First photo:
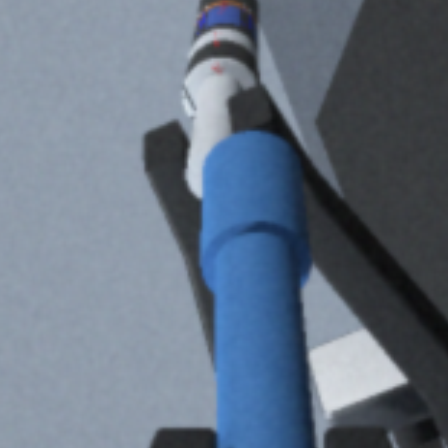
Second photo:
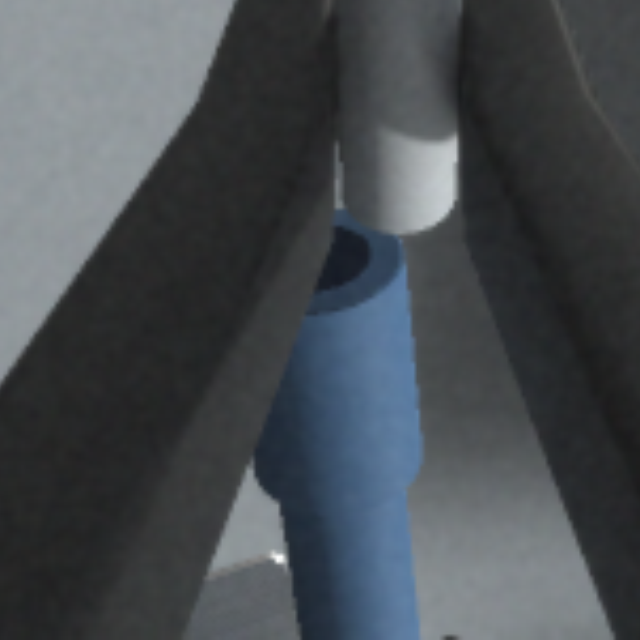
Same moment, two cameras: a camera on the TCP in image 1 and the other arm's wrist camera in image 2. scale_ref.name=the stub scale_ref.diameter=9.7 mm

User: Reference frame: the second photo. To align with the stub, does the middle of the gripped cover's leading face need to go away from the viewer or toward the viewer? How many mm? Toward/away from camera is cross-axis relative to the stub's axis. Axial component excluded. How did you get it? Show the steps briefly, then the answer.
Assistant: The second photo: leading end at [313, 257], stub at [398, 191]
The first photo: leading end at [251, 172], stub at [214, 175]
Let g be the gap along the axis, d the offset away from the second photo's camera, and s the offset to the right in the second photo
s ≈ -7.5 mm
In the second photo it looks 6.0 mm out along the axis: 0.68 g - 0.74 d - 0.03 s = 6.0
In the first photo it looks -1.0 mm out along the axis: 0.34 g - 0.84 d + 0.42 s = -1.0
Solving: g = 10.2 mm, d = 1.6 mm
Final answer: Toward, 1.6 mm
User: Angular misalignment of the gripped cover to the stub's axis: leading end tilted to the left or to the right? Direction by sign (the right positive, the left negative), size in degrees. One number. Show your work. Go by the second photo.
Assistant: Leading end at [313, 257]
30 mm back along its center line: [342, 499]
If it were straight, that would be at [322, 446]
The difference has a component of 19.2 px to the right
At about 10.14 px/mm, that's 19.2 / 10.14 = 1.9 mm
Its rear end leans asin(1.9 / 30) = 4° that way, so its leading end points to the left
Final answer: -4
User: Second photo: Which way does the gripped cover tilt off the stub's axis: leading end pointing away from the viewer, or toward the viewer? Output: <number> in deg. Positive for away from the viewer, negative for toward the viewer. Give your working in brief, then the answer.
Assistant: Leading end at [313, 257]
30 mm back along its center line: [342, 499]
If it were straight, that would be at [322, 446]
The difference has a component of 58.8 px toward the viewer
At about 8.2 px/mm, that's 58.8 / 8.2 = 7.2 mm
Its rear end leans asin(7.2 / 30) = 14° that way, so its leading end points away from the viewer
Final answer: 14
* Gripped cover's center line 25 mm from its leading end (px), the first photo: [256, 268]
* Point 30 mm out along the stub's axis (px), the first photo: [208, 244]
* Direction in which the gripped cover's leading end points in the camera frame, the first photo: [-0.05, -0.58, 0.81]
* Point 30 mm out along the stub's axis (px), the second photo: [398, 398]
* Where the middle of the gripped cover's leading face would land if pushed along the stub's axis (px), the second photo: [309, 180]
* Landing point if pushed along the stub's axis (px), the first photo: [251, 152]
